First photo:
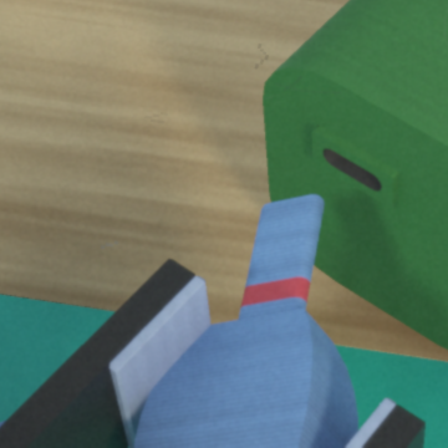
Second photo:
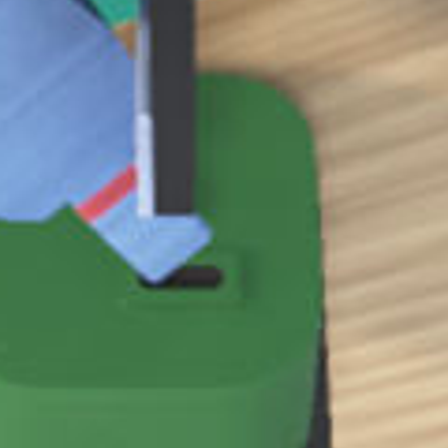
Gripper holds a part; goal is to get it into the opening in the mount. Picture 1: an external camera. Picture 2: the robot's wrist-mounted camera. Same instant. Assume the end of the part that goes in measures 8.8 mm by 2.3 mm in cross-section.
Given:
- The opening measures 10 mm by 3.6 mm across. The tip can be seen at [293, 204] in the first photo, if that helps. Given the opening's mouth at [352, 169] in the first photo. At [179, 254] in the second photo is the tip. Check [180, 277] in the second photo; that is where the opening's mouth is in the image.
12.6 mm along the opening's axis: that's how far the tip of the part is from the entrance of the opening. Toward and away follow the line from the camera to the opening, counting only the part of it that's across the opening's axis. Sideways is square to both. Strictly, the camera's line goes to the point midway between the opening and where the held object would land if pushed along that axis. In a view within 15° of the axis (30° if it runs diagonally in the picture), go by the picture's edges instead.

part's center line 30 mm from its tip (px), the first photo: [252, 413]
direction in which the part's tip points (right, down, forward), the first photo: [0.07, -0.75, 0.65]
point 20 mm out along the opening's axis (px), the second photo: [180, 167]
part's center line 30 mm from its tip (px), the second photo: [23, 95]
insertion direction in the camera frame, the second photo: [0.00, 0.58, 0.82]
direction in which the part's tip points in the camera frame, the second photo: [0.49, 0.49, 0.72]
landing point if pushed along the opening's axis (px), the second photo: [179, 320]
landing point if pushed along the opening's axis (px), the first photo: [352, 142]

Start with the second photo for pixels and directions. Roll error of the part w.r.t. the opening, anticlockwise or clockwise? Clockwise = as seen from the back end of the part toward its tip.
anticlockwise

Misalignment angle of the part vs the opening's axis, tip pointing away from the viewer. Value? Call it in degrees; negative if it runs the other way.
0

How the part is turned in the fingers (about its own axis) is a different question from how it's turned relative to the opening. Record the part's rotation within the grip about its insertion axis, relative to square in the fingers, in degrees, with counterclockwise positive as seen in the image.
+26°

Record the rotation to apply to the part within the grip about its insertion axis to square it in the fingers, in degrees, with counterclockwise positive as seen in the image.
-26°

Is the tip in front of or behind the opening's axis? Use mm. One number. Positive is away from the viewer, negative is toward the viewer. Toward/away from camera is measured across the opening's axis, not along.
-6

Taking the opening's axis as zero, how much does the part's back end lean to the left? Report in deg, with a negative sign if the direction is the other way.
30

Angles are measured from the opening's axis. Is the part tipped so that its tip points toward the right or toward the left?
Its tip points toward the right.
